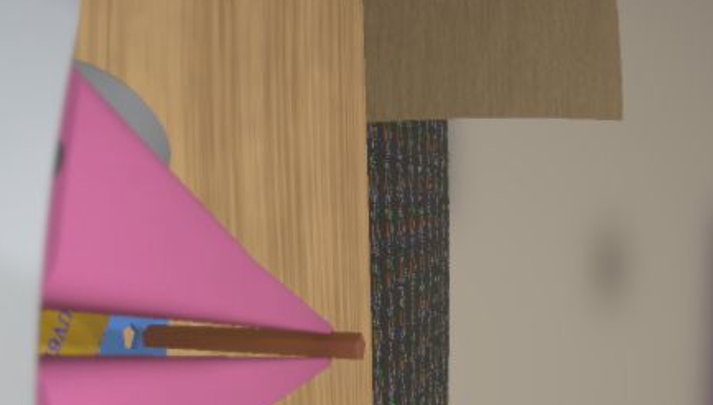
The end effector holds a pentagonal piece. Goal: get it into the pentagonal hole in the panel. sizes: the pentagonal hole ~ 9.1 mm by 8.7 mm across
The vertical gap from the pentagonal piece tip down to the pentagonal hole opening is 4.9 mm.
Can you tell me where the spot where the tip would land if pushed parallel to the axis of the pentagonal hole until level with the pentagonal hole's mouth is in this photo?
x=137, y=336

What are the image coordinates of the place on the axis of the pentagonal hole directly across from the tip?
x=143, y=337

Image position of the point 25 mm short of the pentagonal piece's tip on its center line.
x=210, y=339

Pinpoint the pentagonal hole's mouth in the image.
x=132, y=336

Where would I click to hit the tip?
x=148, y=336
